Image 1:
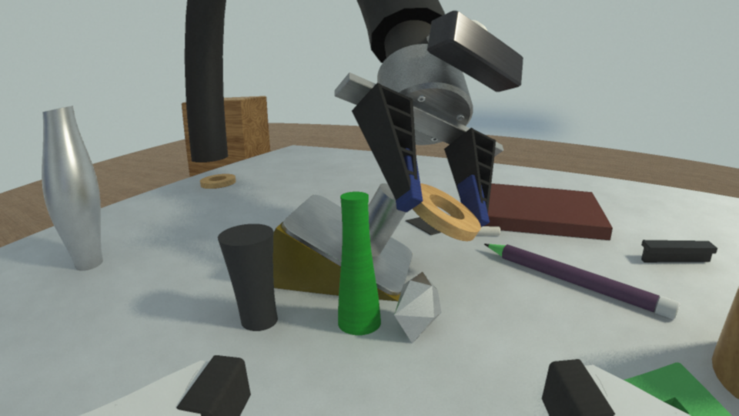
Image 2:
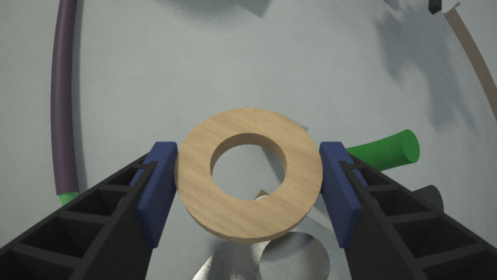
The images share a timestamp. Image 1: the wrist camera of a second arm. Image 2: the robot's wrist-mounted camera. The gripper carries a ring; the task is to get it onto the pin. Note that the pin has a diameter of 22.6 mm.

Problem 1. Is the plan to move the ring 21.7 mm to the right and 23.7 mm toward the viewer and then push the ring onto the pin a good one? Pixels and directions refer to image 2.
Yes. It's already straight, so go ahead.
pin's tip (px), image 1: (396,194)
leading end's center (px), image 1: (441,216)
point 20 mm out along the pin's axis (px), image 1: (412,166)
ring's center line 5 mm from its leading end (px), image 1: (445,209)
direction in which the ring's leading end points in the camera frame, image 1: [-0.46, 0.80, 0.39]
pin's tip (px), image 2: (295,265)
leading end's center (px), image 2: (248,174)
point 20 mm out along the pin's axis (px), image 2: (308,252)
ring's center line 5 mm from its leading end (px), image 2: (248,167)
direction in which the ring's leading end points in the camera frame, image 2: [0.00, 0.57, 0.82]
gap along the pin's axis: 7.8 mm
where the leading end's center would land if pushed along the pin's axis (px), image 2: (248,184)
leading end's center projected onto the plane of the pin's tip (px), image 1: (434,226)
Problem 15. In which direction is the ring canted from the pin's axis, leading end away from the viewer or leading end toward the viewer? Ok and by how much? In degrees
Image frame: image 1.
0 deg
